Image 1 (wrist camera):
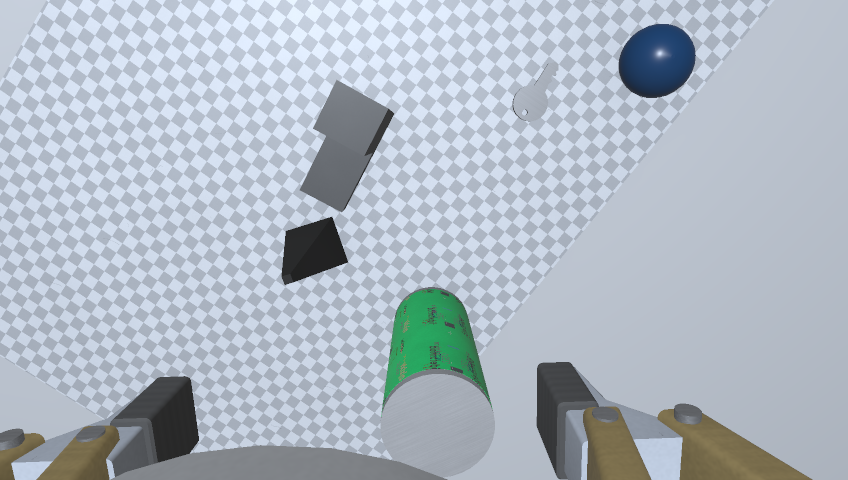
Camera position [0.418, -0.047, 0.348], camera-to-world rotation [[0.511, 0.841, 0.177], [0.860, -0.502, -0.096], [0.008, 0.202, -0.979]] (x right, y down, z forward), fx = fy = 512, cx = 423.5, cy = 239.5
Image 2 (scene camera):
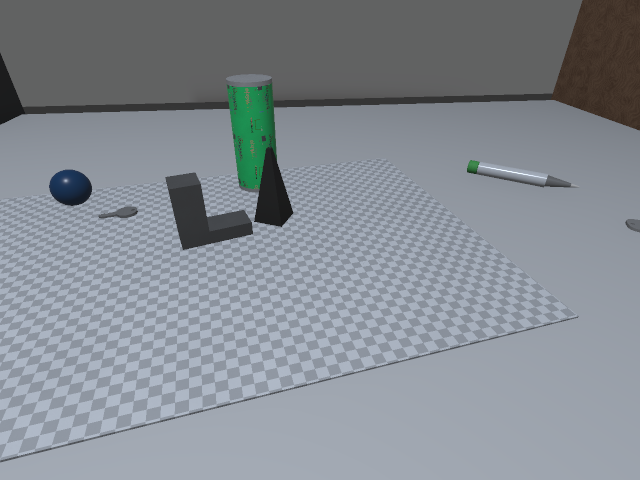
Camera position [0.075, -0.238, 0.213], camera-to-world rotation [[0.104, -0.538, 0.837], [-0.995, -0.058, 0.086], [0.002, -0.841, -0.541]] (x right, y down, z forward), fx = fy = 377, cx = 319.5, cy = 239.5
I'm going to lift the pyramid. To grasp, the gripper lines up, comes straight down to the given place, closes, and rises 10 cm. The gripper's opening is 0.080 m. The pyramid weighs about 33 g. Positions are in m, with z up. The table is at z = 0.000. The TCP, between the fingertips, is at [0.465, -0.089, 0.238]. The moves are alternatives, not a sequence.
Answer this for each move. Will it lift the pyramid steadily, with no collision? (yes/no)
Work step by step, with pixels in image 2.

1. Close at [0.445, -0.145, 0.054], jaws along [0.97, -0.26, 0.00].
Open fingertips: [250, 188] and [285, 161]
Their height above the table: 0.054 m
Way in: clear.
The fingers overlap it by 0.028 m from their tips.
Width at the pads: 0.014 m
Once gripped, the pads press on it about 10° from head-on.
Weight: about 33 g
Center of mass: [272, 198], 0.001 m horizontally from the middle of where it's gripped
The pads can hold that.
Answer: yes

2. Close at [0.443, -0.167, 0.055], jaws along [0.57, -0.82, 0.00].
Open fingertips: [253, 181] and [322, 167]
Their height above the table: 0.055 m
Way in: clear.
The fingers overlap it by 0.007 m from their tips.
They only catch its edge, so the first finger pushes it aside.
Answer: no

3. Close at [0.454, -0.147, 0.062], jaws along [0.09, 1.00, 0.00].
Open fingertips: [236, 161] and [308, 166]
Their height above the table: 0.062 m
Way in: clear.
The fingers overlap it by 0.020 m from their tips.
Width at the pads: 0.012 m
Once gripped, the pads press on it about 10° from head-on.
Weight: about 33 g
Center of mass: [272, 198], 0.003 m horizontally from the middle of where it's gripped
The pads can hold that.
Answer: yes

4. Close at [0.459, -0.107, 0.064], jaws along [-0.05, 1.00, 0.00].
Open fingertips: [201, 158] and [273, 160]
Their height above the table: 0.064 m
Way in: a finger hits the pyramid at [272, 160].
Answer: no

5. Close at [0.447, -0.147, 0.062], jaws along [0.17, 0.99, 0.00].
Open fingertips: [236, 162] and [306, 170]
Their height above the table: 0.062 m
Way in: clear.
The fingers overlap it by 0.020 m from their tips.
Width at the pads: 0.012 m
Once gripped, the pads press on it about 10° from head-on.
Weight: about 33 g
Center of mass: [272, 198], 0.000 m horizontally from the middle of where it's gripped
The pads can hold that.
Answer: yes

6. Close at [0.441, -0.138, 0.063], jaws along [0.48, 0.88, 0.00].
Open fingertips: [234, 159] and [291, 175]
Their height above the table: 0.063 m
Way in: clear.
The fingers overlap it by 0.018 m from their tips.
Width at the pads: 0.012 m
Once gripped, the pads press on it about 15° from head-on.
Weight: about 33 g
Center of mass: [272, 198], 0.004 m horizontally from the middle of where it's gripped
The pads can hold that.
Answer: yes
